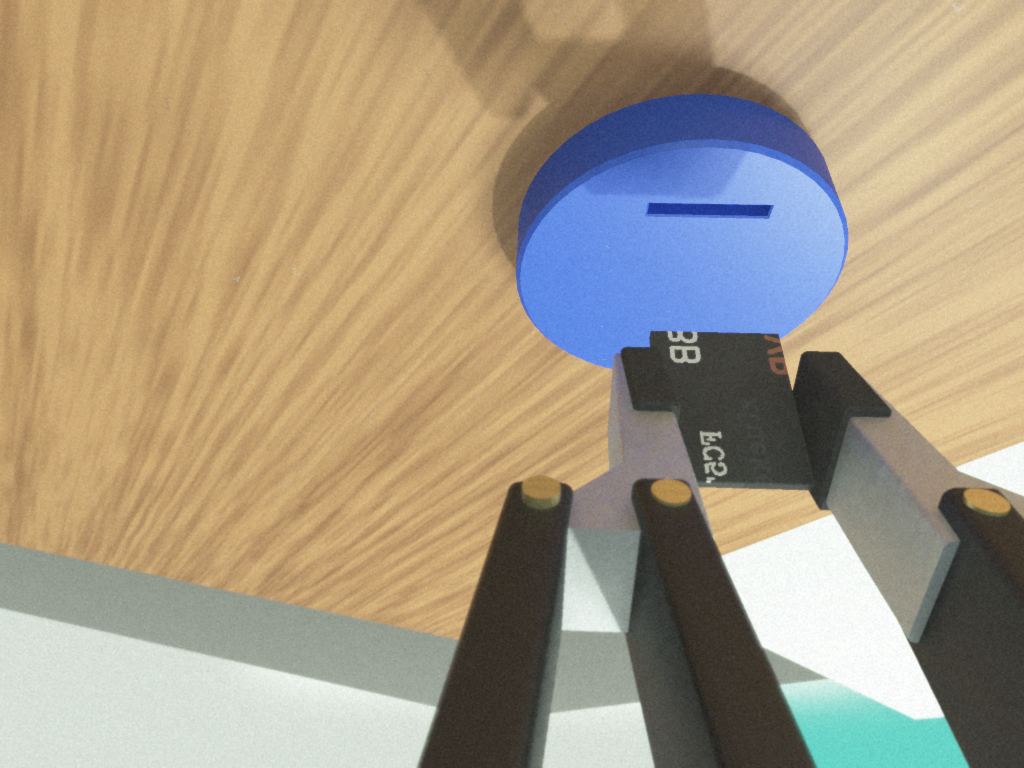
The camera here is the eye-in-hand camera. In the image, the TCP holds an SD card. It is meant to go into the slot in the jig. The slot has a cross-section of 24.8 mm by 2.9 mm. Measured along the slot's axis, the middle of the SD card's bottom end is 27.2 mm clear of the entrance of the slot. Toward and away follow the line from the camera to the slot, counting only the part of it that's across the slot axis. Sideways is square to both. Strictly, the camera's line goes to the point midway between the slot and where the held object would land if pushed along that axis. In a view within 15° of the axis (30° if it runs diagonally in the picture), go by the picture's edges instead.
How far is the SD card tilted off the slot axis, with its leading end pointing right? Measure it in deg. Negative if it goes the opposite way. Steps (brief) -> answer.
Leading end at (713, 335)
30 mm back along its center line: (737, 475)
If it were straight, that would be at (737, 475)
The difference has a component of 0.0 px left
At about 6.33 px/mm, that's 0.0 / 6.33 = 0.0 mm
Its tail end leans asin(0.0 / 30) = 0° that way
Final answer: 0
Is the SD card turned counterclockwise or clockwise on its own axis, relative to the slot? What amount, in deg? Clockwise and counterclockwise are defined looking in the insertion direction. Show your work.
Across its leading end, its midline runs from (649, 333) to (776, 336)
Matched to the slot, that would run from (649, 333) to (776, 336)
So it's rolled about 0°
Final answer: 0°
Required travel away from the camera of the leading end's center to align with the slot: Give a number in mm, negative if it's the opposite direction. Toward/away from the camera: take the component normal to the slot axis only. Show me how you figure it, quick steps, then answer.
Leading end at (713, 335), slot at (708, 210)
Gap along the axis ≈ 27.2 mm
Pushed straight in, it lands at (696, 237)
Its miss has a component of 22.6 px away from the camera
Scale that way ≈ 3.55 px/mm
Offset = 22.6 / 3.55 = 6.4 mm
Final answer: -6.4
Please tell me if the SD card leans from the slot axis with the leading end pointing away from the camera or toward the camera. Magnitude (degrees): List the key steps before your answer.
If it were straight, the SD card would be seen about 52° from end-on
It's seen about 52° from end-on
Its tail end leans 52 - 52 = 0°
Final answer: 0°
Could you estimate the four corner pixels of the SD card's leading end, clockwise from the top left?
(650, 330), (778, 332), (774, 339), (649, 337)
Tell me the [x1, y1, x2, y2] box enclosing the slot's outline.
[647, 204, 771, 217]
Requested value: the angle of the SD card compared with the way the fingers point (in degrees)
26
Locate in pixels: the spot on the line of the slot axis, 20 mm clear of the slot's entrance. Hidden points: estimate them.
(722, 281)
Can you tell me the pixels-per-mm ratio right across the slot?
5.1
